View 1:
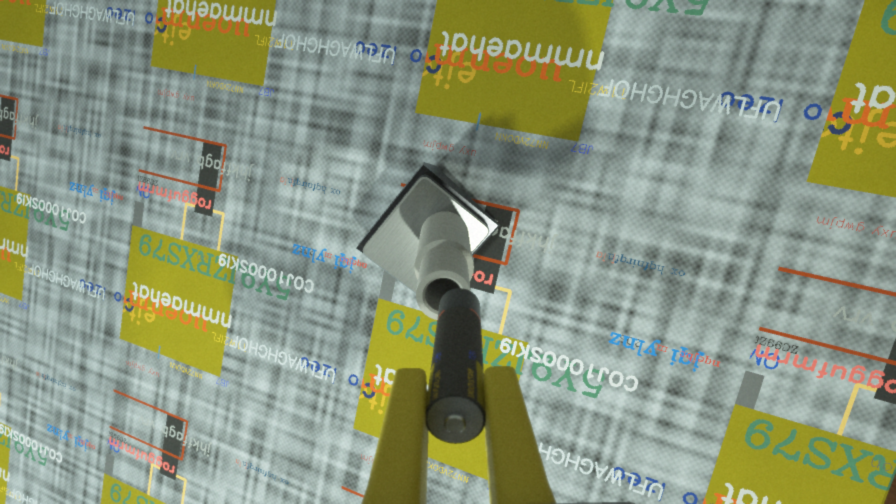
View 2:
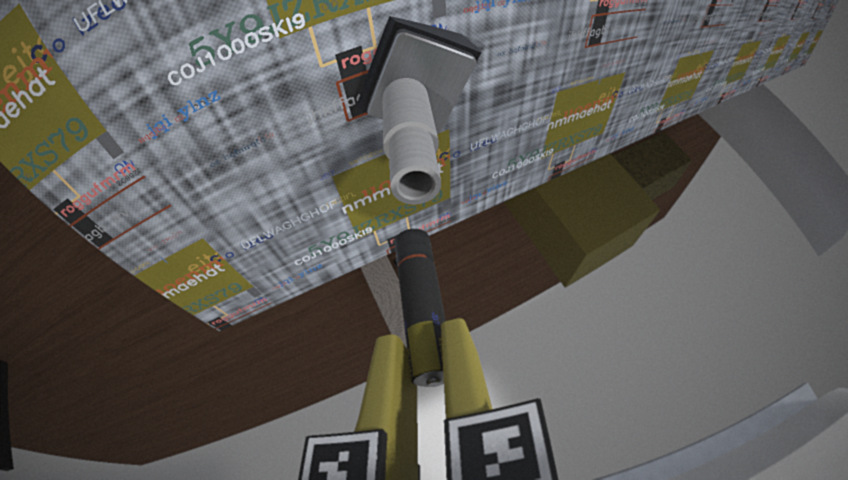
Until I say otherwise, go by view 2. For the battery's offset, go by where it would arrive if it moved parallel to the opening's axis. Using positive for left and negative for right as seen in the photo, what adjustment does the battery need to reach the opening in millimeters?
-3.0 mm
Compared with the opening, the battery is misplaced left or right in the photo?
Left
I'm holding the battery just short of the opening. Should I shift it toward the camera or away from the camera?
I should shift it toward the camera.
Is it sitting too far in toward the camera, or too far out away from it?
Too far out away from it
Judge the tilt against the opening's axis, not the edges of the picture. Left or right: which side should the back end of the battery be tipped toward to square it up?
Left
